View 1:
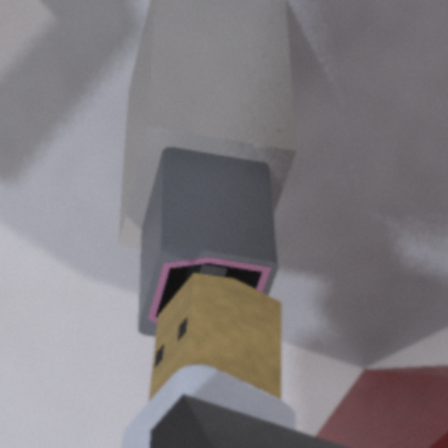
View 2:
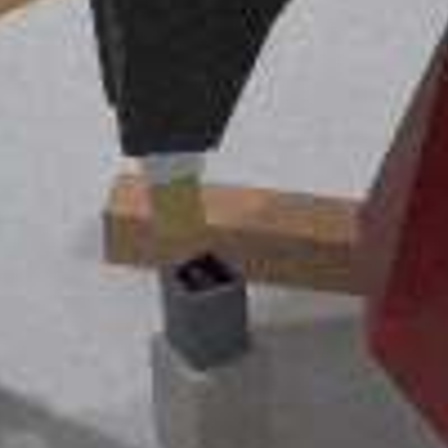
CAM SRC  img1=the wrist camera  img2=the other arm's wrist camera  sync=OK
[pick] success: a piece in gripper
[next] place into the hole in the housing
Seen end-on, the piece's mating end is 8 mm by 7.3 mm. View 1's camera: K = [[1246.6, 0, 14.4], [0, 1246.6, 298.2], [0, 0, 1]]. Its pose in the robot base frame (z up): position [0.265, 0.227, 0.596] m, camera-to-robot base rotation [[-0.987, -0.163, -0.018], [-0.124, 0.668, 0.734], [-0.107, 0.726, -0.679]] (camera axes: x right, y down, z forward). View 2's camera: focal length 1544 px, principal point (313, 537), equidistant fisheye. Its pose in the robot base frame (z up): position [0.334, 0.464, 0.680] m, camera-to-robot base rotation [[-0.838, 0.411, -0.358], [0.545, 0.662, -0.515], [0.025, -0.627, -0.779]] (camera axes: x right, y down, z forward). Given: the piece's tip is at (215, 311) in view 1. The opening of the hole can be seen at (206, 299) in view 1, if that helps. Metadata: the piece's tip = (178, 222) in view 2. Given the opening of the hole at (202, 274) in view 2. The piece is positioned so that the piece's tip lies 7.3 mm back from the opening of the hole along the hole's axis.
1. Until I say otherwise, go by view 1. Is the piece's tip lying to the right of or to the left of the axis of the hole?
Right

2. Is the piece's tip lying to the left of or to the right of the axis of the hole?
Right

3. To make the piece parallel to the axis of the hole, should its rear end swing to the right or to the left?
Right

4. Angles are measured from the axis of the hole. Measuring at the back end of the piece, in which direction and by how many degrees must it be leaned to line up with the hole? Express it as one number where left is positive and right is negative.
-4°

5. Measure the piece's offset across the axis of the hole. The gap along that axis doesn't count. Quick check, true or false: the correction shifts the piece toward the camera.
False

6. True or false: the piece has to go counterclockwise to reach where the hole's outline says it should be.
True.

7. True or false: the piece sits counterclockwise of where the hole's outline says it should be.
False.

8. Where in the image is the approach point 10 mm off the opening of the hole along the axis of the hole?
(207, 381)

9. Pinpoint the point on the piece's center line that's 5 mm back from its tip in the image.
(212, 355)

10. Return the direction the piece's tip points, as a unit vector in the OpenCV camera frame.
[0.16, -0.67, 0.72]

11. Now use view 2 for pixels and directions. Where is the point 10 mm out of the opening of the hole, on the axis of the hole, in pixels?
(198, 223)

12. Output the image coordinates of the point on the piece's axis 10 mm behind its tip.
(170, 170)

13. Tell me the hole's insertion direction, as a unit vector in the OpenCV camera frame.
[0.02, 0.67, 0.74]

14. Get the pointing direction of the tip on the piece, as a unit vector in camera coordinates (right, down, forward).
[0.06, 0.64, 0.77]

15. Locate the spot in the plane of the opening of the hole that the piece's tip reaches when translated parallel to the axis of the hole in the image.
(182, 259)

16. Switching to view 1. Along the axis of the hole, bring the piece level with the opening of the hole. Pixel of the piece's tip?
(213, 253)

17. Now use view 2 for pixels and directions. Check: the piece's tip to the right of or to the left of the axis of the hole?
Left

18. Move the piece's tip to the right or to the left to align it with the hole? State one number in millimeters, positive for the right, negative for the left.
3.0

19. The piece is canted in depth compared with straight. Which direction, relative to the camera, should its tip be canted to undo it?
Toward the camera
